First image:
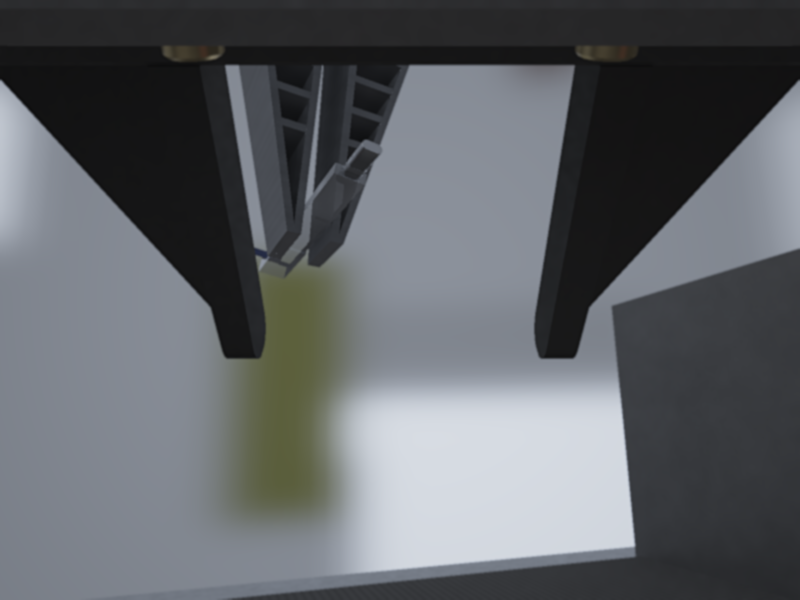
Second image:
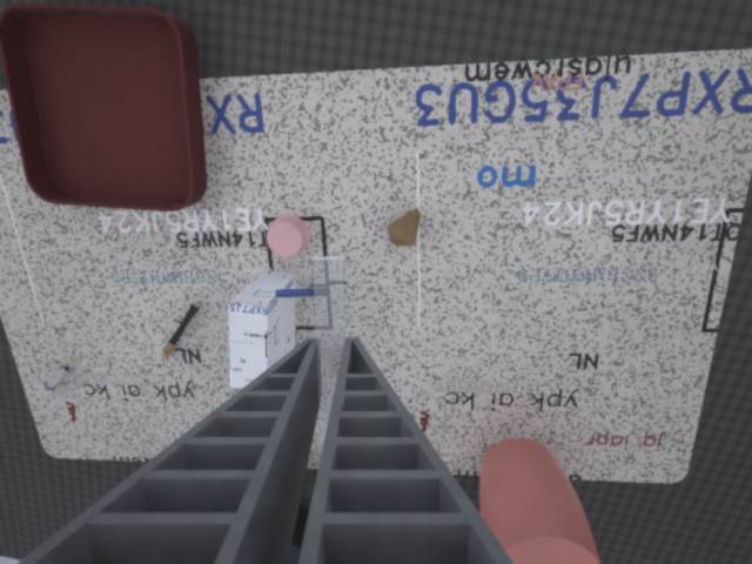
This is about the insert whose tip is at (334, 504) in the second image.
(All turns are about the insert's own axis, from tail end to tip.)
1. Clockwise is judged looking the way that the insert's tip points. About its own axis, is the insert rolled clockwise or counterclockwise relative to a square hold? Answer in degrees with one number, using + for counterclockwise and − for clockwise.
+6
